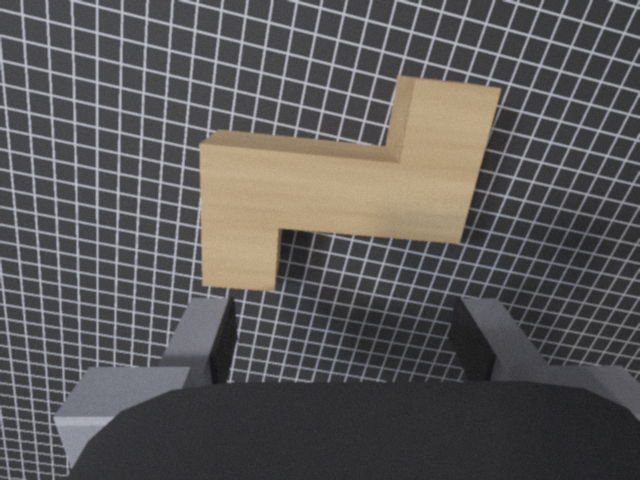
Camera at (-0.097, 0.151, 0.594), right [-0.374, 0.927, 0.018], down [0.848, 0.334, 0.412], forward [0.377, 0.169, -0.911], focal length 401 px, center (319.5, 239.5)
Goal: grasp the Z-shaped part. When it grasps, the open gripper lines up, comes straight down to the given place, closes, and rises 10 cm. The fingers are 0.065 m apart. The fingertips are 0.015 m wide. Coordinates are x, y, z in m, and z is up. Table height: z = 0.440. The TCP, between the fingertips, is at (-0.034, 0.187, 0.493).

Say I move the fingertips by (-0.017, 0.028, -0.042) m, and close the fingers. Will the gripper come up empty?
Yes.
